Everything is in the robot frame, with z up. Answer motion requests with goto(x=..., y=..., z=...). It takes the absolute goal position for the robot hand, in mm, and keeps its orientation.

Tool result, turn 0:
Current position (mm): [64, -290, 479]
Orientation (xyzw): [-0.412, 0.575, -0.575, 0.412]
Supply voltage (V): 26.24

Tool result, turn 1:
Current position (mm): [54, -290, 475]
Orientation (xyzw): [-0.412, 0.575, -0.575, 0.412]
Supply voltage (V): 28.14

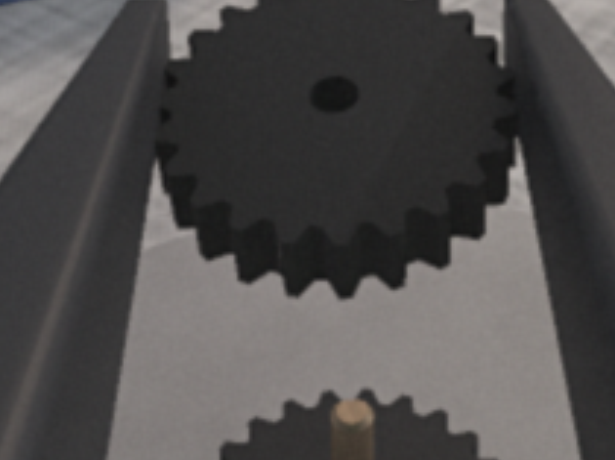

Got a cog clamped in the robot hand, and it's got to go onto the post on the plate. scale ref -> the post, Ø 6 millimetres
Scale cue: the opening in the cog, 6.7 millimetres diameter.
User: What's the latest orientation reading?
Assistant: [-0.412, 0.575, -0.575, 0.412]
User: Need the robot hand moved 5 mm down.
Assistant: goto(x=54, y=-290, z=470)
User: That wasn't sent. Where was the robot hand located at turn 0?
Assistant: [64, -290, 479]
